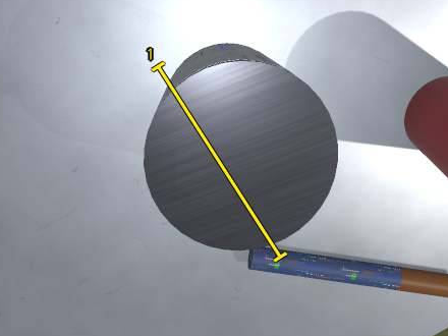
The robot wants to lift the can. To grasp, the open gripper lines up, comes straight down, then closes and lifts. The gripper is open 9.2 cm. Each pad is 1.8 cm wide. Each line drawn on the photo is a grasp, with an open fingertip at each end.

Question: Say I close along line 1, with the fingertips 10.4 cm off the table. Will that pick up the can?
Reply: Yes
